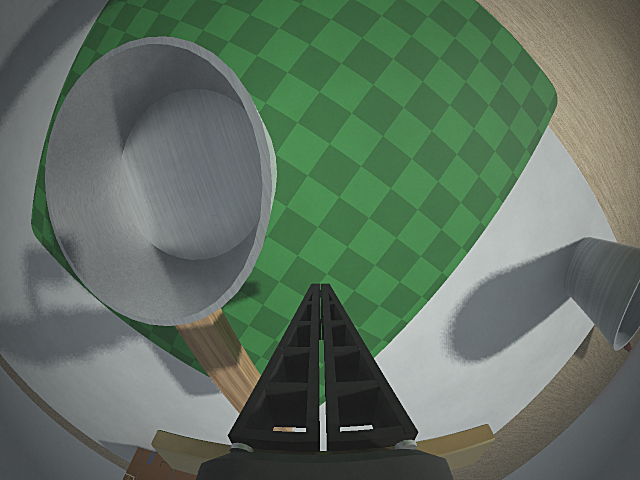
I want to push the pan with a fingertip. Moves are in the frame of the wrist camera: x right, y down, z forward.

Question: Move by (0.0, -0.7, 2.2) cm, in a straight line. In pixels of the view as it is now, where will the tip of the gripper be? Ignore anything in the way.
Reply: (320, 272)

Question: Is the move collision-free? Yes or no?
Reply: Yes

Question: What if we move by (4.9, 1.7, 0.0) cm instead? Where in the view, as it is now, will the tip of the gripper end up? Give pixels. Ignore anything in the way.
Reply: (406, 317)

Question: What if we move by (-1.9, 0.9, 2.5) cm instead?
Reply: (290, 297)

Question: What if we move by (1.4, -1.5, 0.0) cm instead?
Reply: (346, 262)

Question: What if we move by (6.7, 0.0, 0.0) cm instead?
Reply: (437, 287)
